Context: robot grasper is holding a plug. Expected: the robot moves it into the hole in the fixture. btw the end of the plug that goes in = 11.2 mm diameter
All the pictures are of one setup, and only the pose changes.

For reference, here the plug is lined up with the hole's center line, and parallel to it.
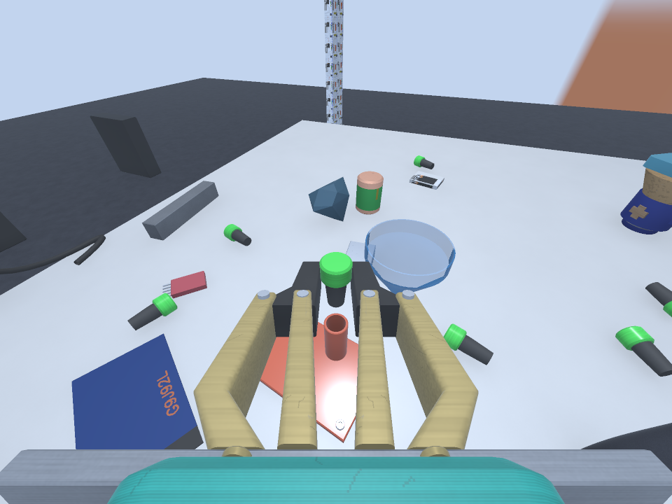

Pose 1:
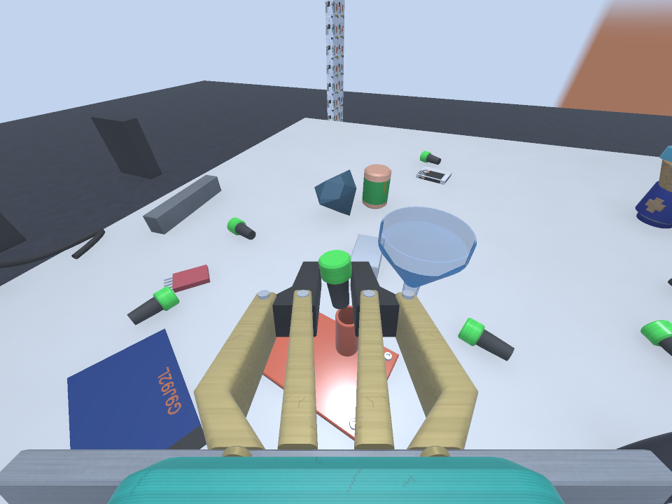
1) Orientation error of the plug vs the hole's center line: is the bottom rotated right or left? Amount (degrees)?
7 deg right

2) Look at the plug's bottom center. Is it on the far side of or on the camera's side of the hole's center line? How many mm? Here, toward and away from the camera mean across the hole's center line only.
0.4 mm to the camera's side

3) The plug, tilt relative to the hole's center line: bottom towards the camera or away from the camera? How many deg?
9 deg towards

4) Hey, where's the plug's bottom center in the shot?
(340, 303)

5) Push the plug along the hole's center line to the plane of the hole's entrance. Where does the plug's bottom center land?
(340, 315)

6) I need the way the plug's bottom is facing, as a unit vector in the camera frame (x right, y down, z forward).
[0.11, 0.84, 0.52]

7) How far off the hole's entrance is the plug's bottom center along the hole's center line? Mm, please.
11.4 mm

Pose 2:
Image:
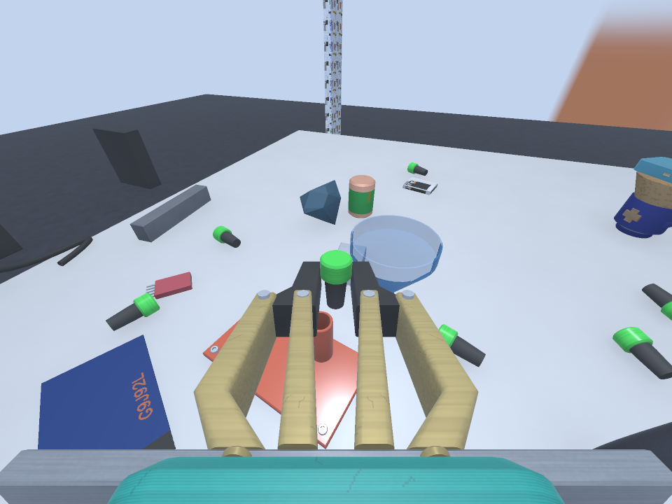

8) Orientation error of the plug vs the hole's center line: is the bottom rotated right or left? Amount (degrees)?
1 deg left

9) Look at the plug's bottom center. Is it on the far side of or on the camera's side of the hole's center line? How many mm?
0.5 mm to the camera's side

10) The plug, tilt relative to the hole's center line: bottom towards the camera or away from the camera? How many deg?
6 deg towards

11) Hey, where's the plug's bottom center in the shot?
(335, 303)

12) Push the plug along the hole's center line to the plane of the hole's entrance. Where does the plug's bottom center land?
(335, 321)

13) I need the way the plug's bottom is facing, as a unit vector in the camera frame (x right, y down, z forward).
[-0.01, 0.84, 0.54]

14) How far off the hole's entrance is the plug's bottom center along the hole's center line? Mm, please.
15.9 mm

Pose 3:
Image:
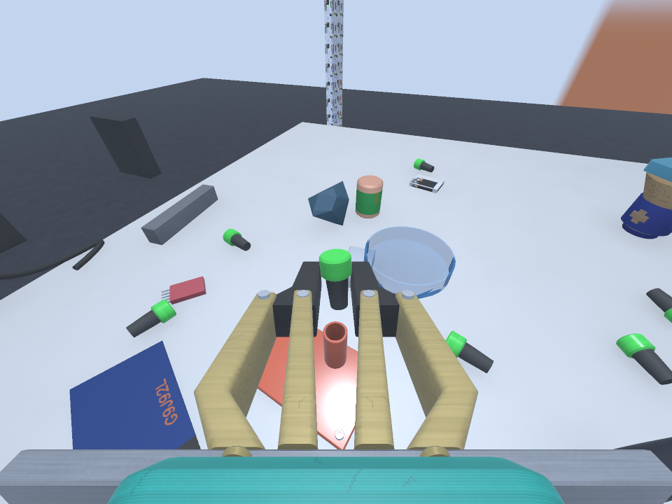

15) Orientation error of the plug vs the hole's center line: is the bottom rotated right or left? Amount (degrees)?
4 deg right

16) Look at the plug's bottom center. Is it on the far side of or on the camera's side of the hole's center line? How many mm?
0.4 mm to the camera's side

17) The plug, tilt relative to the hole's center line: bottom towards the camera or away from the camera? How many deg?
17 deg towards

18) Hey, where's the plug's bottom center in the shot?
(339, 304)

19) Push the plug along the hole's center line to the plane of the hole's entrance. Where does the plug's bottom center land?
(338, 332)

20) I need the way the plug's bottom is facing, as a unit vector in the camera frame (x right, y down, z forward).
[0.07, 0.91, 0.42]

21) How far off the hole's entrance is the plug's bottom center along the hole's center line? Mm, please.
26.6 mm
